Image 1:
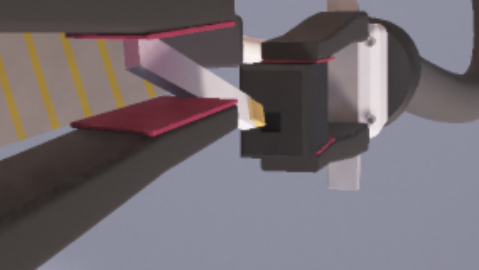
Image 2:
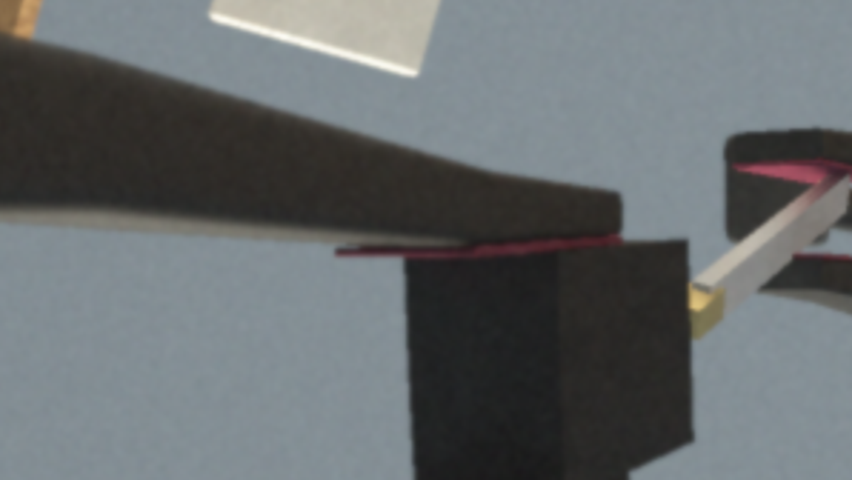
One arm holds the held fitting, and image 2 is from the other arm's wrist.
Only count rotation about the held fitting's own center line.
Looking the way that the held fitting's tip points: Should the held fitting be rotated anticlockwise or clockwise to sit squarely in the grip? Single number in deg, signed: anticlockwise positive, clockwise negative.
-16
